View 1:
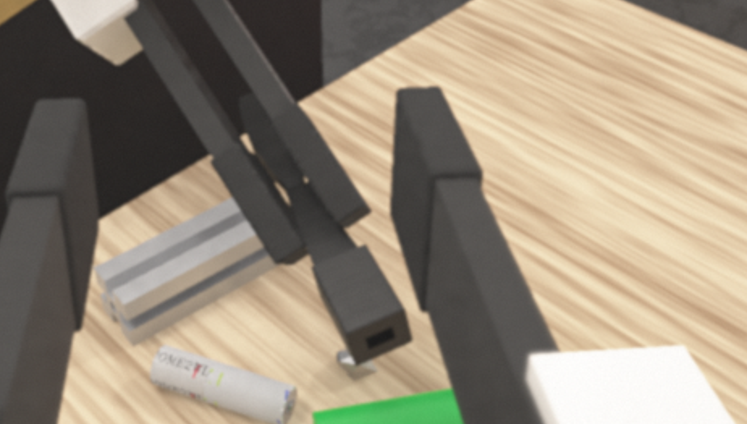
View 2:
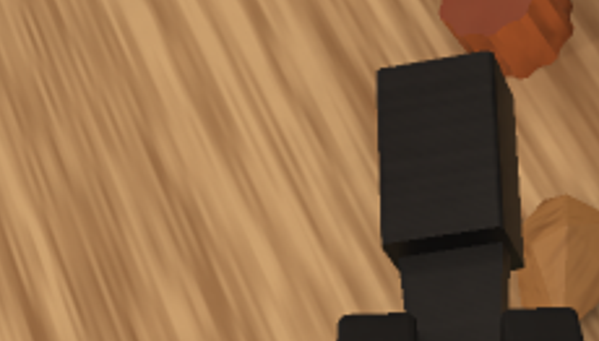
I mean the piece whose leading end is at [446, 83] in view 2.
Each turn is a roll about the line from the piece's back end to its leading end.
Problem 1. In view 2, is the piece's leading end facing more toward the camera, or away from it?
Away
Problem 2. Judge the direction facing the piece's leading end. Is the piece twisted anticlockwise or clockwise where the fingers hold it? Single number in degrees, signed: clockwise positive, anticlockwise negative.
15
